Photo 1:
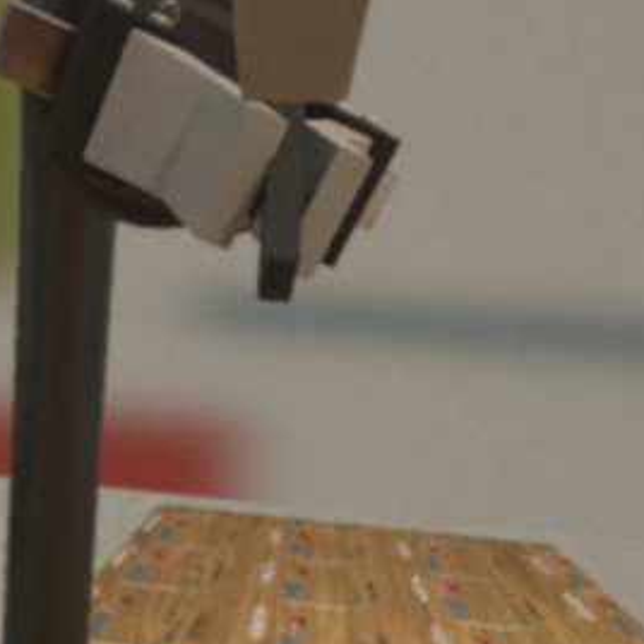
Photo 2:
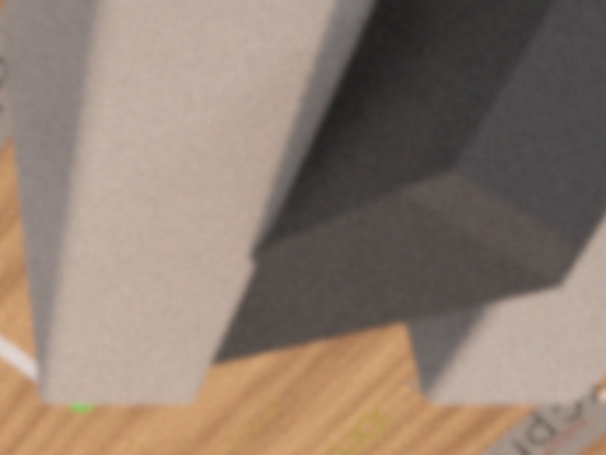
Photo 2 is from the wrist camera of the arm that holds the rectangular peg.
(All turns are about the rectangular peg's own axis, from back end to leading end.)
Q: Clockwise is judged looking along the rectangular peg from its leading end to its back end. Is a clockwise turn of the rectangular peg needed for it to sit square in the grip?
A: yes
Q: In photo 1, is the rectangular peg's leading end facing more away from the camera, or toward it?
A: toward
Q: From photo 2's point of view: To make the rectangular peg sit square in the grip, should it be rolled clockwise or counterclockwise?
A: counterclockwise
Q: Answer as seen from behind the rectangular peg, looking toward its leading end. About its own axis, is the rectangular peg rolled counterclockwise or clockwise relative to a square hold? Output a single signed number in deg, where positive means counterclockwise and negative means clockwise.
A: -27
